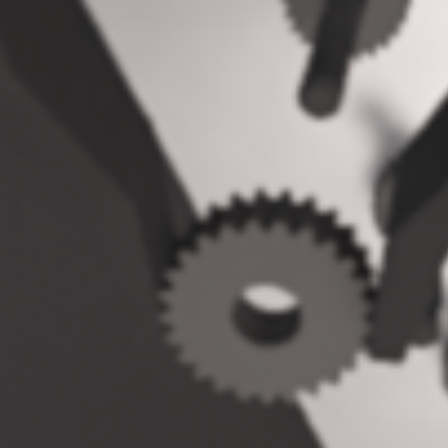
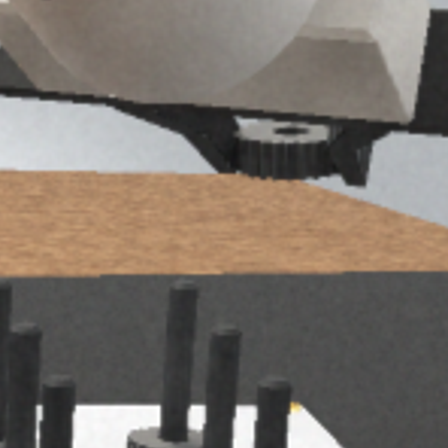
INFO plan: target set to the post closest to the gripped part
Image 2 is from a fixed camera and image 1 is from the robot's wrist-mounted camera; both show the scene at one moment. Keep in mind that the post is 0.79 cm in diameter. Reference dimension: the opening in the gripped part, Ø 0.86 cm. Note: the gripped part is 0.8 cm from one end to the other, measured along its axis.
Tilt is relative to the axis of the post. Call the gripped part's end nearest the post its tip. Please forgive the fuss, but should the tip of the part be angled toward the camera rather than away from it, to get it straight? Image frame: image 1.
Yes
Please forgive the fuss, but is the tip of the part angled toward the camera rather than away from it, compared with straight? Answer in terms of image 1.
No
